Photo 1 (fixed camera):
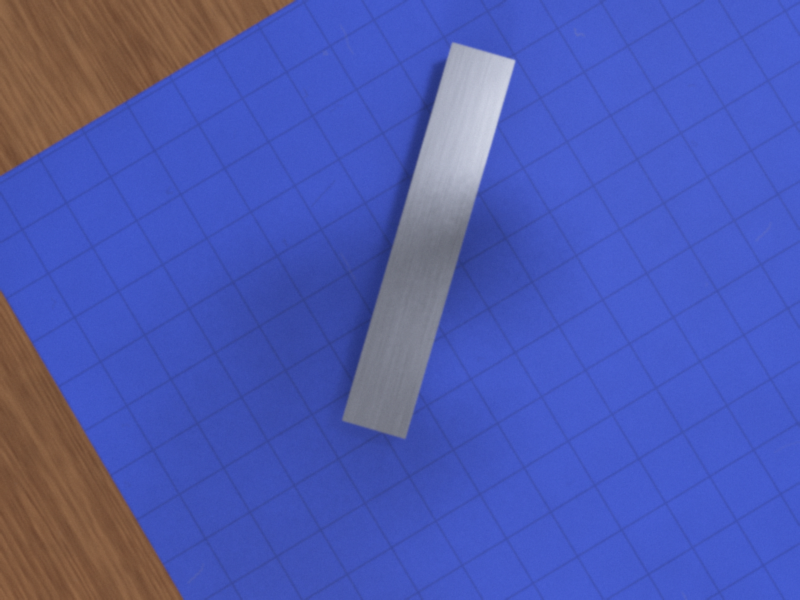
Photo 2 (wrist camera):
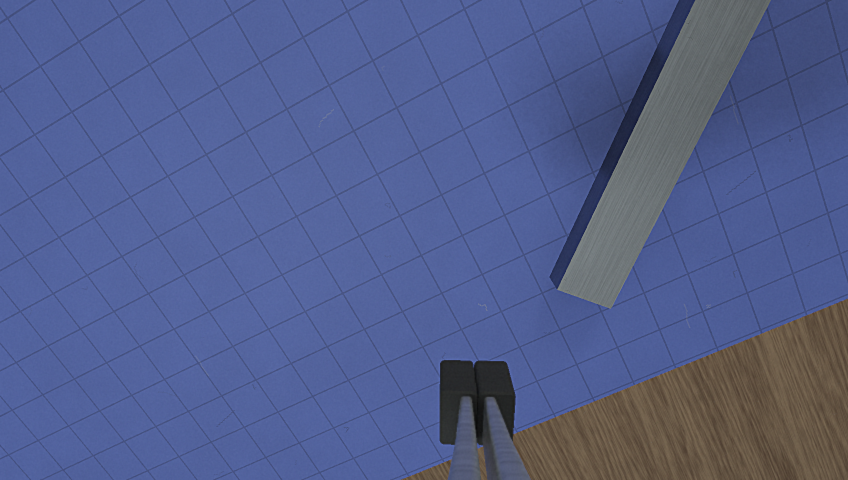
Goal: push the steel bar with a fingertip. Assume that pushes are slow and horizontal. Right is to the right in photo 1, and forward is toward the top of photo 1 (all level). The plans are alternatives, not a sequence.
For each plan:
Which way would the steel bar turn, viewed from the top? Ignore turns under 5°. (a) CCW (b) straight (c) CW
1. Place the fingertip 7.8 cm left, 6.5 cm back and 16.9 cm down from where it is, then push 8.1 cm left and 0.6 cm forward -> a
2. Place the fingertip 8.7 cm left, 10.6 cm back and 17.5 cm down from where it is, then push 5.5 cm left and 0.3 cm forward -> c
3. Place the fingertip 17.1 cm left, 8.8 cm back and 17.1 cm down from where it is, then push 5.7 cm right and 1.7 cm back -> a
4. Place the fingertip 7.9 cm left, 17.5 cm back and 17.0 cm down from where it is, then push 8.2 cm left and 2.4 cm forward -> c
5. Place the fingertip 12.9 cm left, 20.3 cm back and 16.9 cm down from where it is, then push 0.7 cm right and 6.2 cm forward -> b
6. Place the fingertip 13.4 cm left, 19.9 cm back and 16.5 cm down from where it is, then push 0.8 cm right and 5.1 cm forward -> b
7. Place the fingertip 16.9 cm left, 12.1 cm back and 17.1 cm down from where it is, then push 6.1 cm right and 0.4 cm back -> a
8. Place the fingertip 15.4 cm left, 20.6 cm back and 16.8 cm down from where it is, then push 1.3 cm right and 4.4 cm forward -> b
